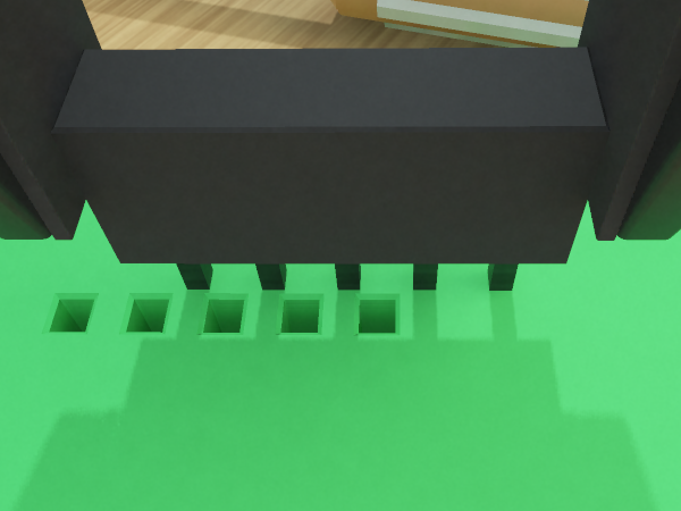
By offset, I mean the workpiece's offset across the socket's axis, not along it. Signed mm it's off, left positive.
-13.5 mm
